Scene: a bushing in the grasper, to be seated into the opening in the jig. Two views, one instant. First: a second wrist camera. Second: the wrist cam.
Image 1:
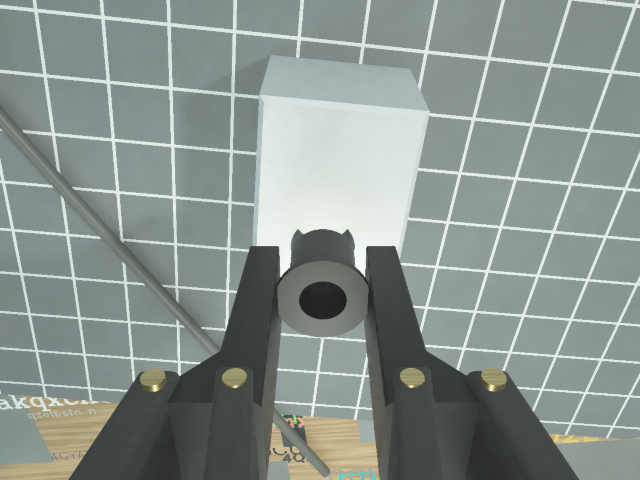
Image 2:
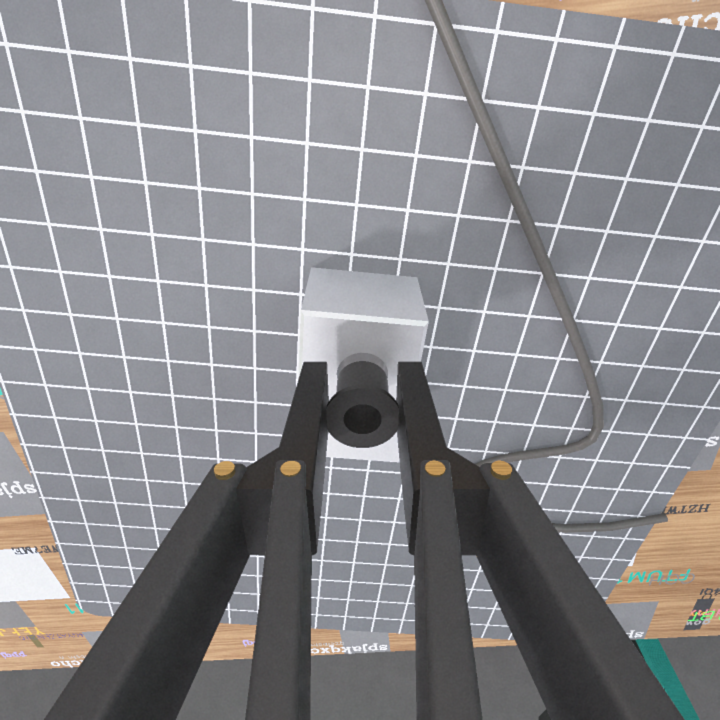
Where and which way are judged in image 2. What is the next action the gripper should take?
It's lined up and straight, so push it straight in.
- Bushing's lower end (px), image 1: (322, 256)
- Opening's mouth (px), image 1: (322, 246)
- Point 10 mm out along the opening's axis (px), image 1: (322, 266)
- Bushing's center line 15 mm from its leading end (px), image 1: (322, 288)
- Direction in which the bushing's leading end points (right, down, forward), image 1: [0.00, -0.52, 0.86]
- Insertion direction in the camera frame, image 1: [0.00, -0.52, 0.86]
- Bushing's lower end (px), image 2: (362, 382)
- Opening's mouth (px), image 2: (362, 374)
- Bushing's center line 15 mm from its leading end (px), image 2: (362, 408)
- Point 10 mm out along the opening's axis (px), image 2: (362, 391)
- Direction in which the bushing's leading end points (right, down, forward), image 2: [0.00, -0.52, 0.86]
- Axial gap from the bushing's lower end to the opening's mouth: 5 mm
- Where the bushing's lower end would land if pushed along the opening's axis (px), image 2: (362, 374)
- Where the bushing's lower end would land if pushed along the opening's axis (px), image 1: (322, 246)
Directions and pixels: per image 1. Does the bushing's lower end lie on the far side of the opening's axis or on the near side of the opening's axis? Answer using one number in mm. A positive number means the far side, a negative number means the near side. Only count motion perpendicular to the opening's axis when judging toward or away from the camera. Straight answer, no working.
0
